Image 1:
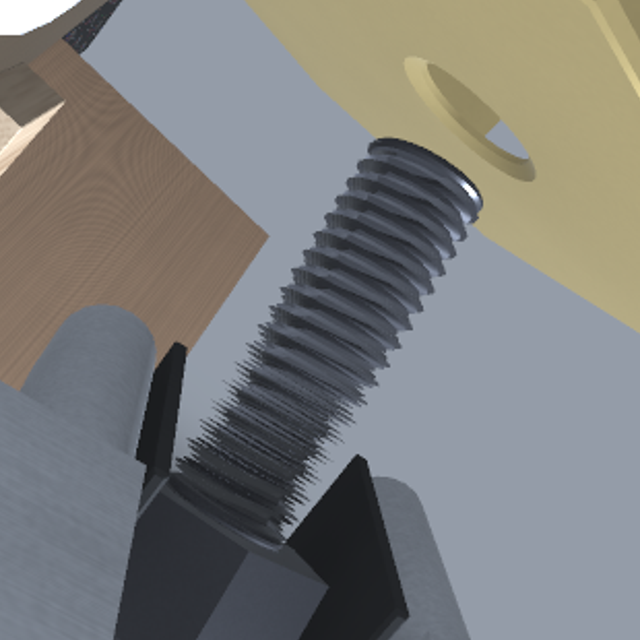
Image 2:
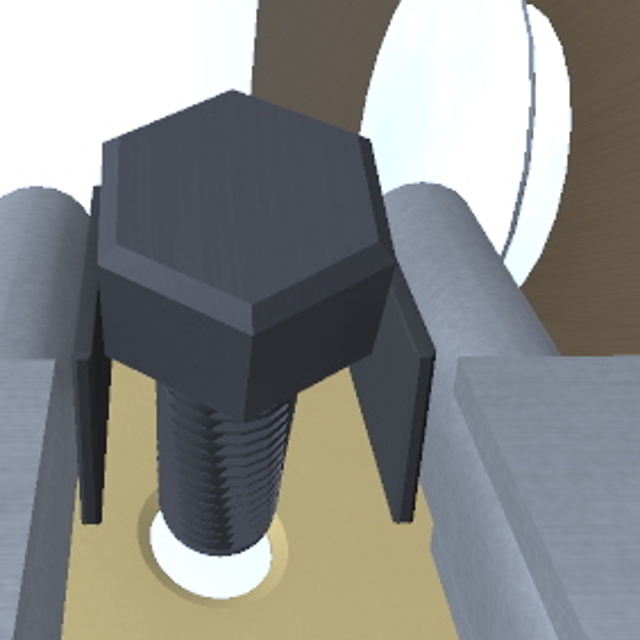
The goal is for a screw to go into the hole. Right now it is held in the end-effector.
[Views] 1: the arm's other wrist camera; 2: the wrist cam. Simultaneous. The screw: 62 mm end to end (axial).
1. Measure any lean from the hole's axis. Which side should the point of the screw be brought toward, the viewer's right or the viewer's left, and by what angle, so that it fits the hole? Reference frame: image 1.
The viewer's right, 12°
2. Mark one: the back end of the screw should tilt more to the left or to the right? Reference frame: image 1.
left
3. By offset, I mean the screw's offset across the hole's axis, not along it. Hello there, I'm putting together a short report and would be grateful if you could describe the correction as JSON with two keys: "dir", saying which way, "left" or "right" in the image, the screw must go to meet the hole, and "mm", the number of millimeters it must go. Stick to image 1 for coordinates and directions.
{"dir": "left", "mm": 0.8}
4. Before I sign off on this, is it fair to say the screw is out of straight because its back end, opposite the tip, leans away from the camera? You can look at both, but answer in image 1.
No
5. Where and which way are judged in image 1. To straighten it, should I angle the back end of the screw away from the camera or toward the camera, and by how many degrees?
Away from the camera, 9 degrees
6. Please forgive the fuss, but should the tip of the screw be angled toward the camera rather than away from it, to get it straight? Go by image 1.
Yes
